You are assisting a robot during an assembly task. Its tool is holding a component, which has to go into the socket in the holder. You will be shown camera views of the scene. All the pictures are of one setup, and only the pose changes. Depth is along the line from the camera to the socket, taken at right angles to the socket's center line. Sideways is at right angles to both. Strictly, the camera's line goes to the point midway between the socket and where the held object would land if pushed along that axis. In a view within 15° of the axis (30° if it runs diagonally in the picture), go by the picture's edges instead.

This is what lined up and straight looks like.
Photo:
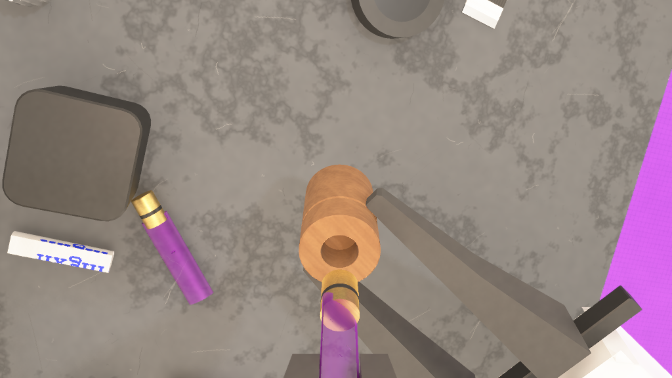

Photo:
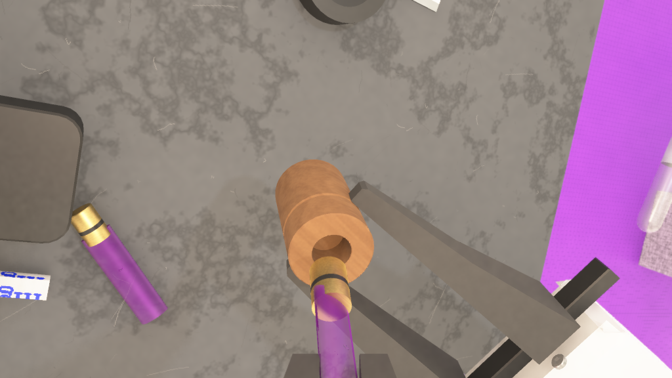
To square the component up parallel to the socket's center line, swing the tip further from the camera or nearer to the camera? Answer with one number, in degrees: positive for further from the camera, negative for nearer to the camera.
6

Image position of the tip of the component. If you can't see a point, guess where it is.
(327, 269)

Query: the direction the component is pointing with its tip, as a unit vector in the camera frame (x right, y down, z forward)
[-0.08, -0.55, 0.83]

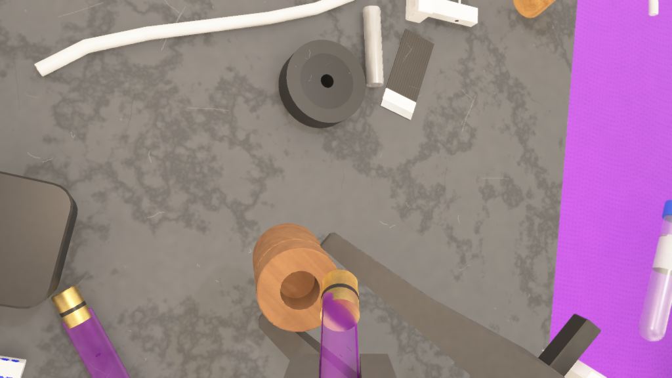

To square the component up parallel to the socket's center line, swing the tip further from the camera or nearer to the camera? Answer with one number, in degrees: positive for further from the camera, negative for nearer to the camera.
12

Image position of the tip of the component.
(339, 284)

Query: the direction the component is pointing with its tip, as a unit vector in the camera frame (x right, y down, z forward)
[0.00, -0.41, 0.91]

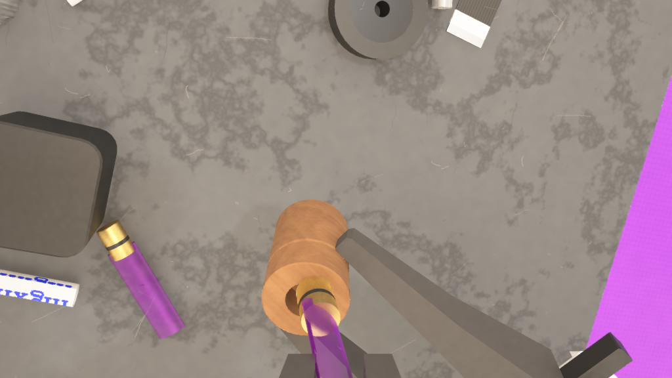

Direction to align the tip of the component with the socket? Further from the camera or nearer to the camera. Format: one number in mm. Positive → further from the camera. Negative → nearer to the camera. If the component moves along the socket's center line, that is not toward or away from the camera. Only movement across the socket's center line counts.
4.1

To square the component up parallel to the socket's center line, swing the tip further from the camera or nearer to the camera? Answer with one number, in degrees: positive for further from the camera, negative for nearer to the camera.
-4

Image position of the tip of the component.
(313, 291)

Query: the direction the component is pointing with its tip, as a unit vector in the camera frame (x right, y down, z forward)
[-0.17, -0.35, 0.92]

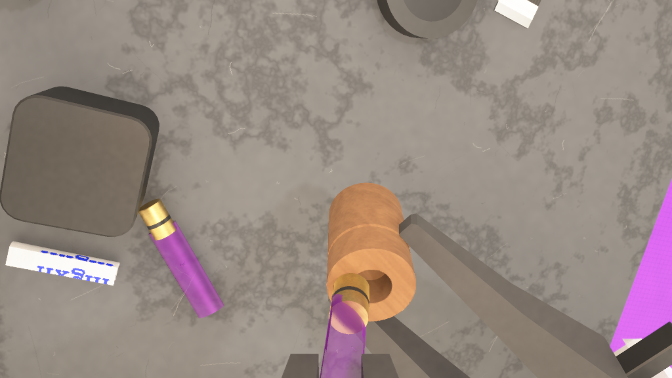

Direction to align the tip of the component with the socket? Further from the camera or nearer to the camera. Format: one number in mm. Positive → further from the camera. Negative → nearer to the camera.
0.5

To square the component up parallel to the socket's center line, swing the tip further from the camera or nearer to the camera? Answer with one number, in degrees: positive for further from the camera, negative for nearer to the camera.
-5

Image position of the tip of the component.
(351, 288)

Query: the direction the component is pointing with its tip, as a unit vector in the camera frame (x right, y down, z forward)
[0.08, -0.38, 0.92]

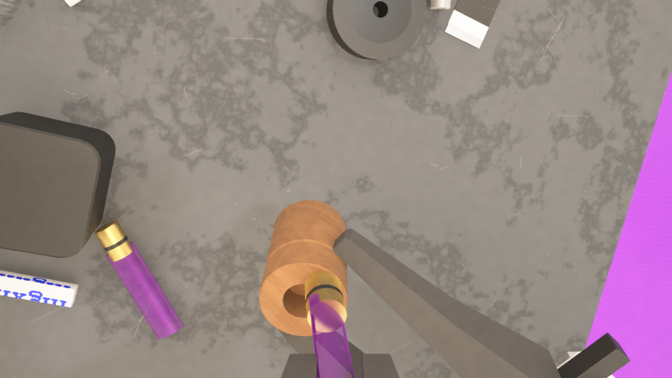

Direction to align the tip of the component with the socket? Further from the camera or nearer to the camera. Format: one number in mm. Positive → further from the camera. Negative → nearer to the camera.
6.2

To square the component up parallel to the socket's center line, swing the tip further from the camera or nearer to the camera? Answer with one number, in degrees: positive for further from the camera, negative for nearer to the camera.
-1

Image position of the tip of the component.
(322, 285)

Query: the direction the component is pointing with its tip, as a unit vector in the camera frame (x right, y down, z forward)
[-0.11, -0.40, 0.91]
